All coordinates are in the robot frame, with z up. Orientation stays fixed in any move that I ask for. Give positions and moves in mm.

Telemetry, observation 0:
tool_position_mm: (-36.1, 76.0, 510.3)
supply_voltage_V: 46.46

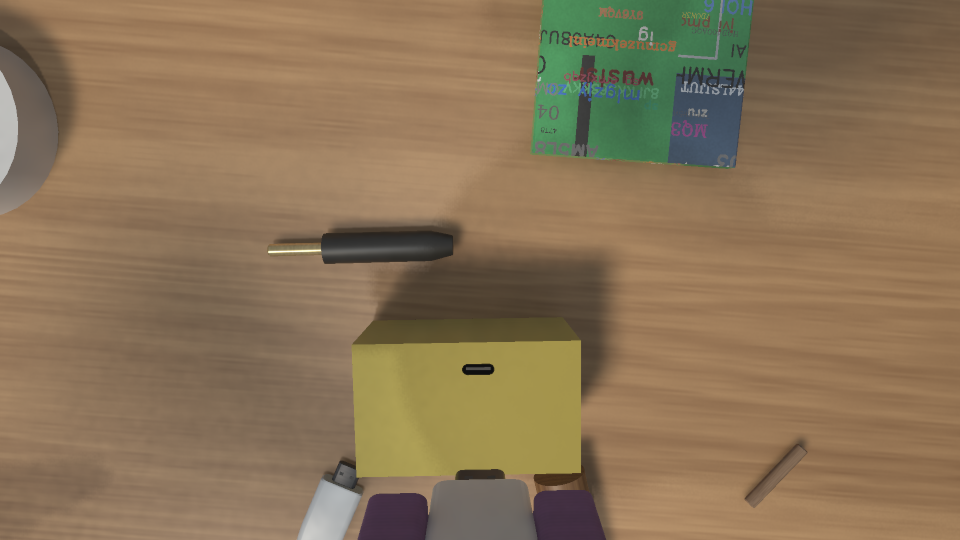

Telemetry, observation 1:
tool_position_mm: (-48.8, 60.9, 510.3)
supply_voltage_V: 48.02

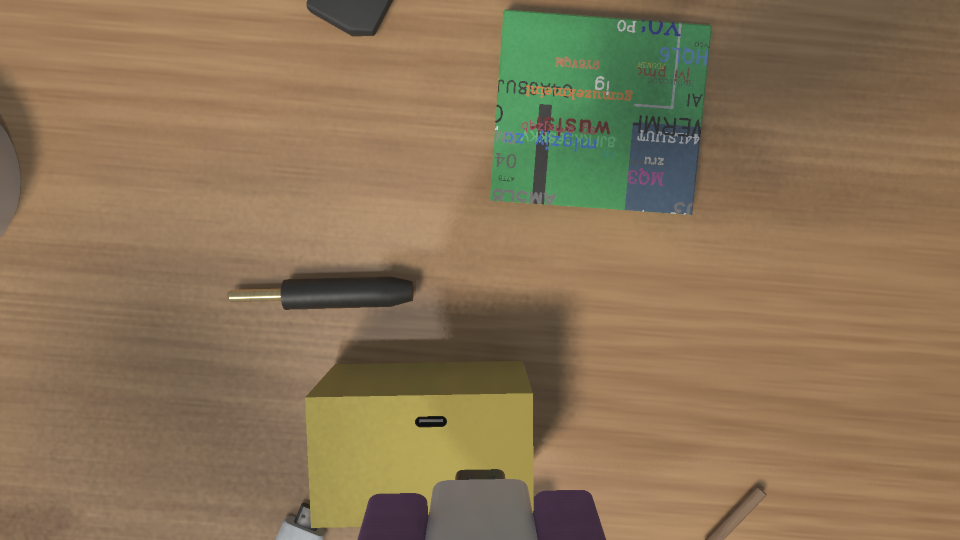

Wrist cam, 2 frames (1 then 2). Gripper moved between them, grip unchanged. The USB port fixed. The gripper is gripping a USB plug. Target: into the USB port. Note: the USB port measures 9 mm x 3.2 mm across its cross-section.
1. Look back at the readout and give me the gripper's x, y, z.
(-48.8, 60.9, 510.3)
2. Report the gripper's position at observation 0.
(-36.1, 76.0, 510.3)
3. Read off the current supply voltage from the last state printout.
48.02 V
